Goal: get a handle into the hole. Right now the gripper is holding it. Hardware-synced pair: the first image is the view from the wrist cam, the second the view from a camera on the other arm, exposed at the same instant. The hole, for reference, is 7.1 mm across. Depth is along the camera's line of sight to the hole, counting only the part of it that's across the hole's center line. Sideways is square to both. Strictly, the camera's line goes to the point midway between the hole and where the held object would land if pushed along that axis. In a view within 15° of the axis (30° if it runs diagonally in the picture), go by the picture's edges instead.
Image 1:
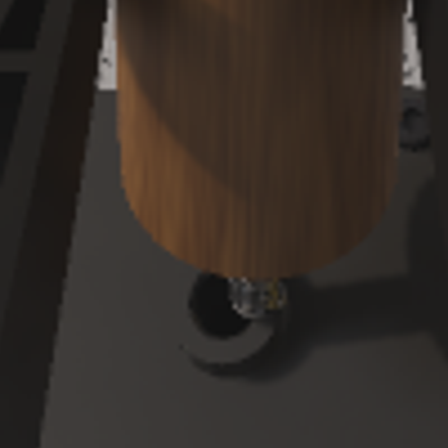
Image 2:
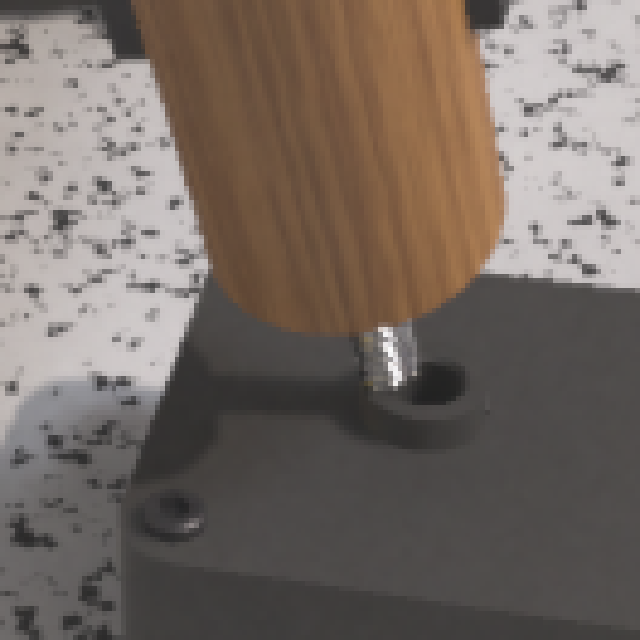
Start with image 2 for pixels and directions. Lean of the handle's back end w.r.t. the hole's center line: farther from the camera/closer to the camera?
Closer
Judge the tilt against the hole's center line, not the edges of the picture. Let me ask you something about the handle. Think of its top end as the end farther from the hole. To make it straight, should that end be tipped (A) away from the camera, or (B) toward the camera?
A
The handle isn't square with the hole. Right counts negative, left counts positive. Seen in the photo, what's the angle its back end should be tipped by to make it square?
-10°
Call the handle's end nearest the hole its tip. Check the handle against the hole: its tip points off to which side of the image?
Right
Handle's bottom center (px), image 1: (257, 295)
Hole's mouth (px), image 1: (226, 299)
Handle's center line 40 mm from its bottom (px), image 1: (260, 10)
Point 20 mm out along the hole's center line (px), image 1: (188, 214)
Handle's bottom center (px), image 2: (389, 367)
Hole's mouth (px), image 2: (426, 379)
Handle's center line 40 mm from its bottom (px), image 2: (319, 68)
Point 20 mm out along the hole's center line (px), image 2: (437, 207)
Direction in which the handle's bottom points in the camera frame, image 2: [0.21, 0.62, 0.76]
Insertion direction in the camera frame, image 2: [0.01, 0.78, 0.62]
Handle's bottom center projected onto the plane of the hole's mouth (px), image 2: (388, 375)
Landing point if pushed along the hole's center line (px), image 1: (259, 298)
